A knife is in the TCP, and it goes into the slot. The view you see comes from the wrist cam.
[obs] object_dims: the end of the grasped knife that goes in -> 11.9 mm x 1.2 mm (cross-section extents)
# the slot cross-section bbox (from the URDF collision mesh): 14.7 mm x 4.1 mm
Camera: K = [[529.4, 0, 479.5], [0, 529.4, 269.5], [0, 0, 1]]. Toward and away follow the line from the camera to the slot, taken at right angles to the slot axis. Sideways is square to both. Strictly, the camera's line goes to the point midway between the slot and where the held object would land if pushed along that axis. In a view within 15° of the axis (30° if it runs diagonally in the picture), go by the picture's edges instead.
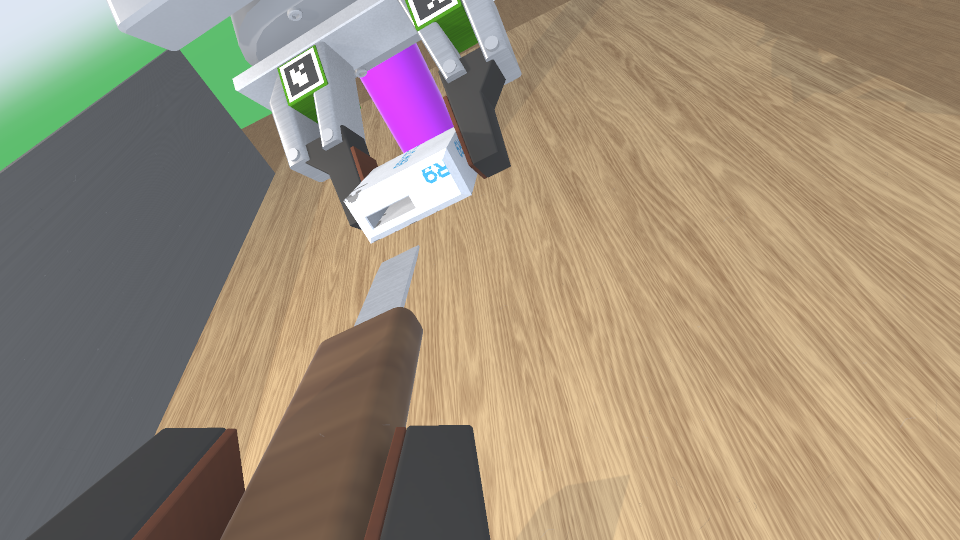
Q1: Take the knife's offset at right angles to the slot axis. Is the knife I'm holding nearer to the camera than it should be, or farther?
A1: It's farther than it should be.
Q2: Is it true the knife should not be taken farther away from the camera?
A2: Yes
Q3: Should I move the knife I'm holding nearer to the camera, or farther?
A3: I should move it nearer.
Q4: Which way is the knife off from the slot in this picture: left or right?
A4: right
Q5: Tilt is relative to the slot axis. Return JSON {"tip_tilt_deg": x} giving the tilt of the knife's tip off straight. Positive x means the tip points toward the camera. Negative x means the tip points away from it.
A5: {"tip_tilt_deg": -4}
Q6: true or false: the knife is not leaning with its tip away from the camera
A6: false
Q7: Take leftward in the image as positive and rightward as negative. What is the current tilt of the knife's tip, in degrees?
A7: 3°
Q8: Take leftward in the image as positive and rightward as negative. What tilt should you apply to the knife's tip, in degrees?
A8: -3°
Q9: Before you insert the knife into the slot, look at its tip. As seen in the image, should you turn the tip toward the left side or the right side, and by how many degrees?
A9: The right side, 3 degrees
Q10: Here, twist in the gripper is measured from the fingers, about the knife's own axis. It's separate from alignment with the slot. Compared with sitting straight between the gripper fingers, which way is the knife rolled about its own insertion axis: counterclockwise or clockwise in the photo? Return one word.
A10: counterclockwise
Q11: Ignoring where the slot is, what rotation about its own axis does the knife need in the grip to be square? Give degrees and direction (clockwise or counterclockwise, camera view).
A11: 26° clockwise
